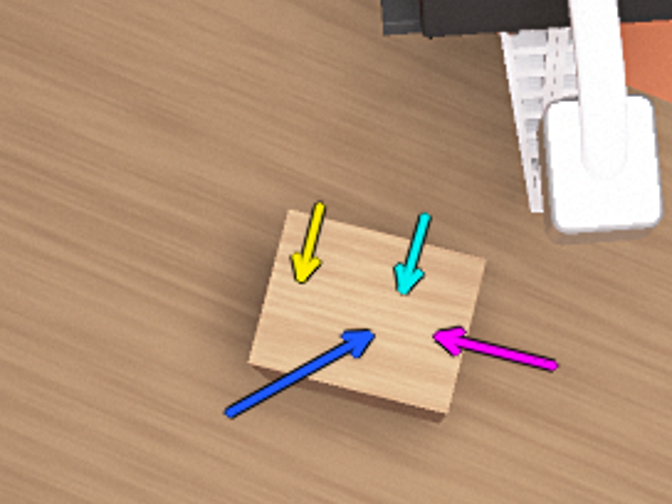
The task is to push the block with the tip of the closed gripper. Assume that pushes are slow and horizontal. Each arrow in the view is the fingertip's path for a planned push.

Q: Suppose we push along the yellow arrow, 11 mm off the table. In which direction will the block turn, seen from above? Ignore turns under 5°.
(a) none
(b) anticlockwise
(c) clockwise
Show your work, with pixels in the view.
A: The push goes from (320, 206) to (301, 278).
In the view, it goes mostly down.
The center of mass is at (369, 324). Projected to the push's height, it's at (370, 332).
The push's line passes left of the center of mass.
Pushing down, left of the center of mass, turns it counterclockwise.
Answer: b
